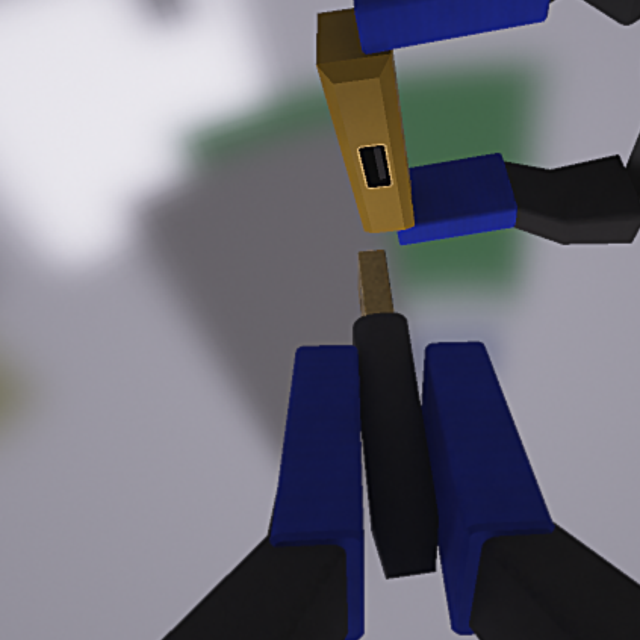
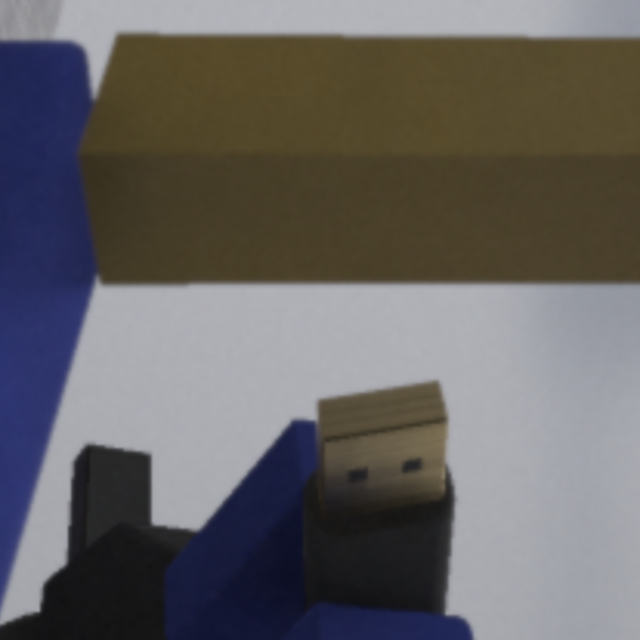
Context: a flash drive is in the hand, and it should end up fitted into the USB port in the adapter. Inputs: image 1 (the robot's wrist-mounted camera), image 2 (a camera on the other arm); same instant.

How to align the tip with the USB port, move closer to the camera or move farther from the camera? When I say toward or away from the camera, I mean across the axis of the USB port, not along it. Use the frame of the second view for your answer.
closer
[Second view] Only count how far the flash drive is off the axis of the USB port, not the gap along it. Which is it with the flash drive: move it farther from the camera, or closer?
Move it closer to the camera, 1.3 mm.
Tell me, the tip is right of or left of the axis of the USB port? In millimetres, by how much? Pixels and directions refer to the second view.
left, 3.1 mm
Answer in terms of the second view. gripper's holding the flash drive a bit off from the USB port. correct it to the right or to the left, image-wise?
to the right
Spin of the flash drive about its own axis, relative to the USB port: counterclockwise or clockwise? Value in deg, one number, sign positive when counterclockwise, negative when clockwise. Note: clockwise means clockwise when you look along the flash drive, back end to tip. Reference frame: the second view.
-10
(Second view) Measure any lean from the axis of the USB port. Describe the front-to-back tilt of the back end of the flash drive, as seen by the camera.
Leaning toward the camera
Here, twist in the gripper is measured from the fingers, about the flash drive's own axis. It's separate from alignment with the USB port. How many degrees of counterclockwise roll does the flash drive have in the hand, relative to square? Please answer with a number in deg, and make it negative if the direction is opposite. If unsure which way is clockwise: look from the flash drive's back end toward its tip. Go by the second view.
0
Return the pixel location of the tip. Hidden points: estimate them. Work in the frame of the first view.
(370, 268)
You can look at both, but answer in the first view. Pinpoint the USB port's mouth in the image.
(375, 167)
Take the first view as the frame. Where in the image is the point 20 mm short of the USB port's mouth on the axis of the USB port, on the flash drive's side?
(380, 251)
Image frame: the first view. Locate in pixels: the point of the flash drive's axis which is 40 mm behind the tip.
(403, 521)
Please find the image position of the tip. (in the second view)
(382, 408)
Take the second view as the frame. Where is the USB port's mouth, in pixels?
(425, 240)
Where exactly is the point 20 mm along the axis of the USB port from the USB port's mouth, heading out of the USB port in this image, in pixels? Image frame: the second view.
(416, 390)
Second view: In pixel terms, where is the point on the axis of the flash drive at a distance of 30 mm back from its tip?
(375, 597)
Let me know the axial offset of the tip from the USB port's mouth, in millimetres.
25.0 mm
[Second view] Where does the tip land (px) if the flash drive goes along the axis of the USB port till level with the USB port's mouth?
(388, 225)
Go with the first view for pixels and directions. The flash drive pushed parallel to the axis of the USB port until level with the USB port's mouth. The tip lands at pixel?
(366, 158)
